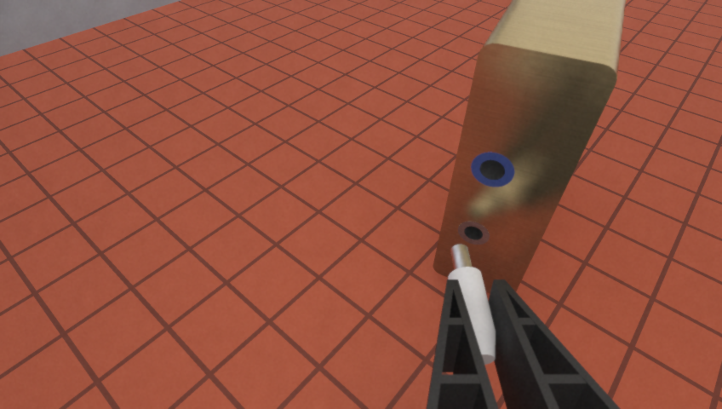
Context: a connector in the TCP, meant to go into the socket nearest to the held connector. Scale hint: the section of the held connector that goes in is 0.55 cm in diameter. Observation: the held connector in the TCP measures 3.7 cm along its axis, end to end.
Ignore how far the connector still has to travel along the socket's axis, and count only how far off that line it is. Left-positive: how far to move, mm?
-3 mm
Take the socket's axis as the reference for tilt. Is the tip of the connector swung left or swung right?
It's swung left.
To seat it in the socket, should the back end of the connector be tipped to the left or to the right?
left
